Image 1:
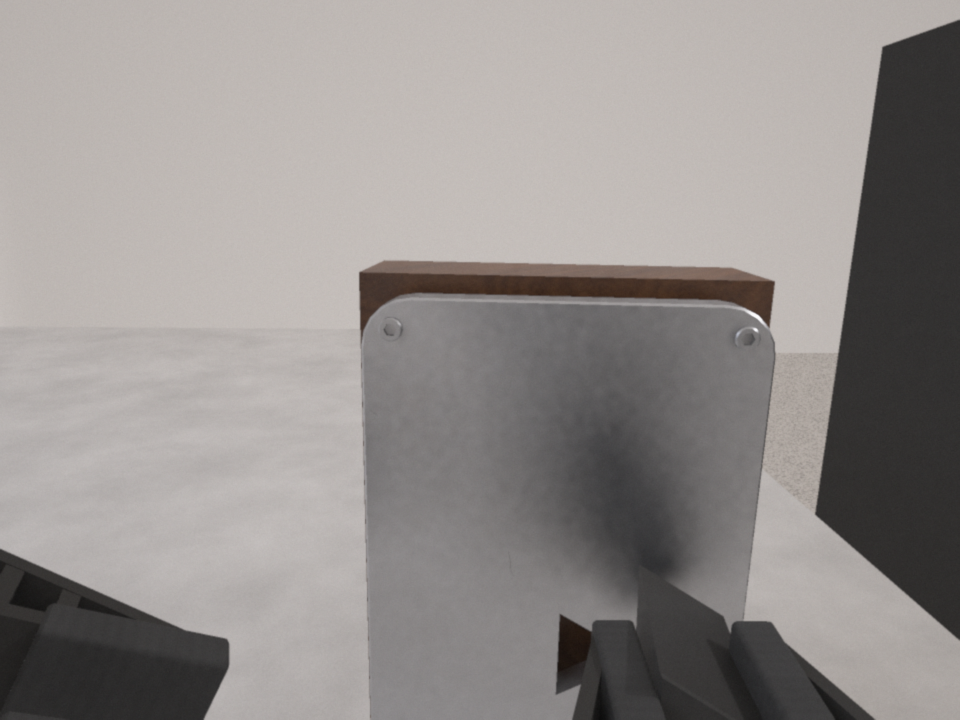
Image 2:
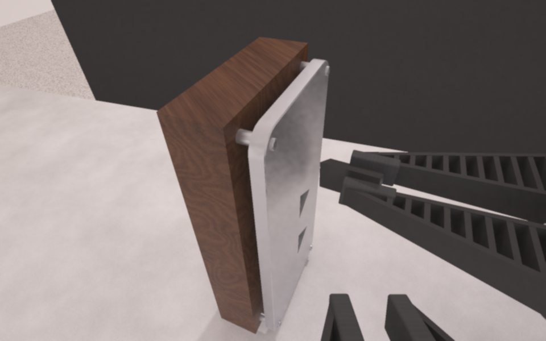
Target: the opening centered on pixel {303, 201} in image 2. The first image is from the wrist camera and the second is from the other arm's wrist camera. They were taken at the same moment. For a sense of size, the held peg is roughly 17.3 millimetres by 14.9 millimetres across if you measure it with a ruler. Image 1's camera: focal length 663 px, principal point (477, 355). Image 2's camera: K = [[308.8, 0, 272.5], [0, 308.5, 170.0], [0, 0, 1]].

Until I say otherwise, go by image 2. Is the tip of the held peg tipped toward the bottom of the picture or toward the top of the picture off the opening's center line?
up
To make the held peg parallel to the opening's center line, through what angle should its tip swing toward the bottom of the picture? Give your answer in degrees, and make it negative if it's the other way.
2
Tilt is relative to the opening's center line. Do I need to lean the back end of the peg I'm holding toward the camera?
No.
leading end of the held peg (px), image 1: (665, 610)
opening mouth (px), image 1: (584, 656)
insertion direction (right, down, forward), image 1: [0.06, -0.23, 0.97]
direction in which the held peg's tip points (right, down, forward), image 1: [0.15, -0.18, 0.97]
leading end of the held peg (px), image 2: (322, 168)
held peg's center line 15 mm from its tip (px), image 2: (350, 176)
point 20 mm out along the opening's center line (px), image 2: (339, 212)
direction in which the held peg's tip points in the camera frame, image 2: [-0.87, -0.27, 0.41]
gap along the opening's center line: 5.9 mm
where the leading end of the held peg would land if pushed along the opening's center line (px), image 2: (312, 166)
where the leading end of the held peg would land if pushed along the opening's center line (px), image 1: (658, 591)
